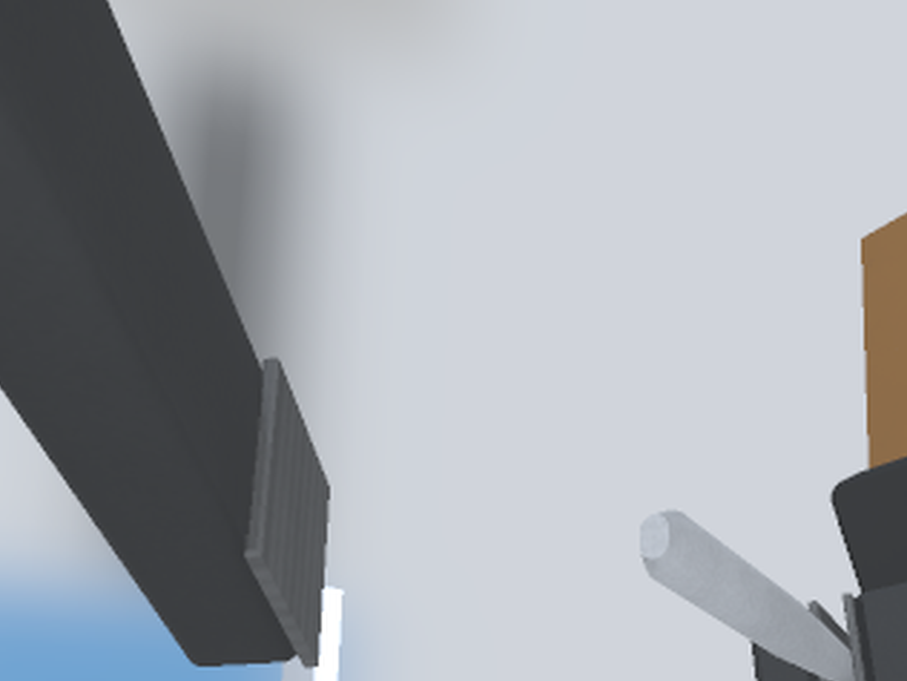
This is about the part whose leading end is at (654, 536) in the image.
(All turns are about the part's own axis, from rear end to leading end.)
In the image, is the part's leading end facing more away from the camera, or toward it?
Toward
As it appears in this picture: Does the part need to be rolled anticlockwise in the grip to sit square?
Yes
